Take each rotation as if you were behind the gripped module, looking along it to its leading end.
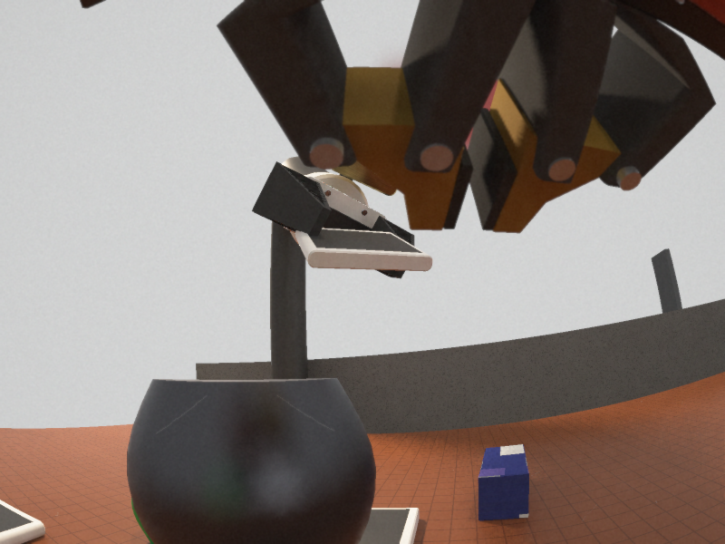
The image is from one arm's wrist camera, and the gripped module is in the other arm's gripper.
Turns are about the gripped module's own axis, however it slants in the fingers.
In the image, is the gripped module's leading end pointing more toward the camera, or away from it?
toward

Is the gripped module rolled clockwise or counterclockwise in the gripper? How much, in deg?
23 deg clockwise
